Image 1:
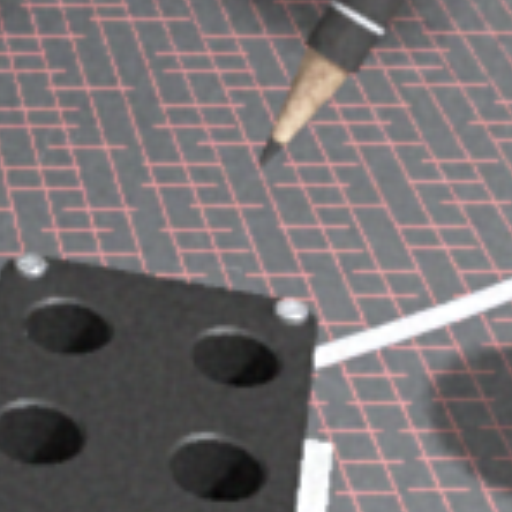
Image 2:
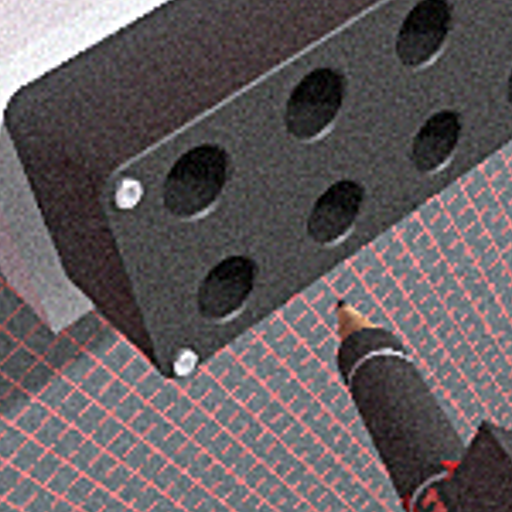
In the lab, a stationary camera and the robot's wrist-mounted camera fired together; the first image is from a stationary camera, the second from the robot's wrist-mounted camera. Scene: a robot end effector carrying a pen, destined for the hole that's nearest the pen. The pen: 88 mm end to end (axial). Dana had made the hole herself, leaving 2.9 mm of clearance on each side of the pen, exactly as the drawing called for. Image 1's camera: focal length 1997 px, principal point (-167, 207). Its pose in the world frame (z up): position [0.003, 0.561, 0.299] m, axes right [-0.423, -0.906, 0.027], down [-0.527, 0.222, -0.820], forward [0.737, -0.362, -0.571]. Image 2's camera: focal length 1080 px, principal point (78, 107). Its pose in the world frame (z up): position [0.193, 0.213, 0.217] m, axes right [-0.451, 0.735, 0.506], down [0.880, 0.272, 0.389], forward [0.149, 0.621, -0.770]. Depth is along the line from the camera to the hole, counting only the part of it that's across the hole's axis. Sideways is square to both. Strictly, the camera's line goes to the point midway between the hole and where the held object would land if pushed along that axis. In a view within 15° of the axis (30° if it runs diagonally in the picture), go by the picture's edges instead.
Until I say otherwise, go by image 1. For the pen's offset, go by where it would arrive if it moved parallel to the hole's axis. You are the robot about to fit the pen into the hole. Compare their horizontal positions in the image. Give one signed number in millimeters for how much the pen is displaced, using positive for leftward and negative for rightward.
+1.6 mm
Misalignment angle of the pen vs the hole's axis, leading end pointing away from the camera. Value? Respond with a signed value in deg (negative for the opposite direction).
-26
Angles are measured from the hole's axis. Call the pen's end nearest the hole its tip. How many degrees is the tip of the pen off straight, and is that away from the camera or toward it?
26°, toward the camera
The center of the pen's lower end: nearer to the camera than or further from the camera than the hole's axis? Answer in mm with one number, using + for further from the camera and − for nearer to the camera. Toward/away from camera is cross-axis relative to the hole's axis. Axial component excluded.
0.9
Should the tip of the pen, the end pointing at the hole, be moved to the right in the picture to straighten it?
Yes
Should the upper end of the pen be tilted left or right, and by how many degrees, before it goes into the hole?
Left, 22 degrees
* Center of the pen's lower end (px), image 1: (260, 165)
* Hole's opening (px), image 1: (235, 356)
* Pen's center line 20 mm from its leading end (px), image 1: (324, 67)
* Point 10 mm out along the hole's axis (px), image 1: (243, 313)
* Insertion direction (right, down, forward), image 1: [-0.03, 0.82, 0.57]
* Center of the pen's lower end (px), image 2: (338, 300)
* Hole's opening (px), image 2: (198, 183)
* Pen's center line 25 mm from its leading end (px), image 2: (375, 368)
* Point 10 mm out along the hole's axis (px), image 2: (229, 206)
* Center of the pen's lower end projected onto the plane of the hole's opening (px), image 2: (196, 191)
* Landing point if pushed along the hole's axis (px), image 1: (226, 351)
